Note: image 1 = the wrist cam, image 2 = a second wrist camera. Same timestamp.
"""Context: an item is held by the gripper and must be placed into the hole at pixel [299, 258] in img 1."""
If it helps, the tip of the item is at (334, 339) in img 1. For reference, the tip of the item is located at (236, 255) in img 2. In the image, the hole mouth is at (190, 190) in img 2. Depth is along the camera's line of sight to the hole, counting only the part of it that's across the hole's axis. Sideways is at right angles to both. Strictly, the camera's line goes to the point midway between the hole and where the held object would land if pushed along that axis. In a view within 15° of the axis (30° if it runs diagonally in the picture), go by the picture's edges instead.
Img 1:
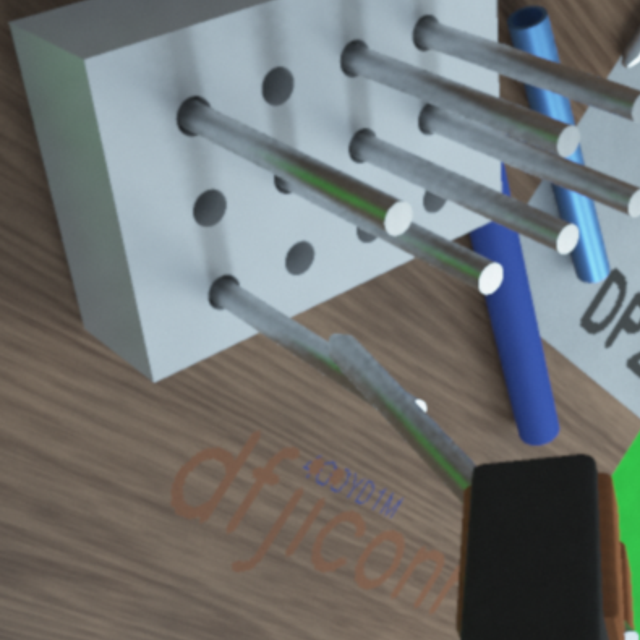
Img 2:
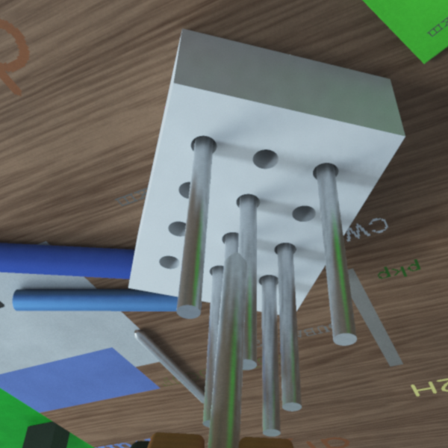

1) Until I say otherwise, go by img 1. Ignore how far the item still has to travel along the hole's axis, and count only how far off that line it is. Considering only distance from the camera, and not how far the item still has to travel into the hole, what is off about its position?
It is too close to the camera
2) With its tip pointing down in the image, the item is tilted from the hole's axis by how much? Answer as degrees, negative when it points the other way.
-10
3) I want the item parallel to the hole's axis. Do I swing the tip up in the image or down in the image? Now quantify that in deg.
10° down
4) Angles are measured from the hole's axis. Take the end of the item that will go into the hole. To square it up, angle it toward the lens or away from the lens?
Toward the lens
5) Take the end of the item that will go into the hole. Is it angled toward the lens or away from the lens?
Away from the lens
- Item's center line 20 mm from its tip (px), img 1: (404, 414)
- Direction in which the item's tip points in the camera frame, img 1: [-0.52, -0.51, 0.68]
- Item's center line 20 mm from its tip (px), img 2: (231, 328)
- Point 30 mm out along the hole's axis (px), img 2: (180, 282)
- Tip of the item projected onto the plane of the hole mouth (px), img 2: (239, 144)
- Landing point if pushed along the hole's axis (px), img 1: (201, 256)
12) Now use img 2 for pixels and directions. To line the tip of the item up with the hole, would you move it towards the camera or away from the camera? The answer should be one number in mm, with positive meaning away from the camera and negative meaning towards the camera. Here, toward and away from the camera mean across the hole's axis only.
+16.8
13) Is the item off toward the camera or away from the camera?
toward the camera
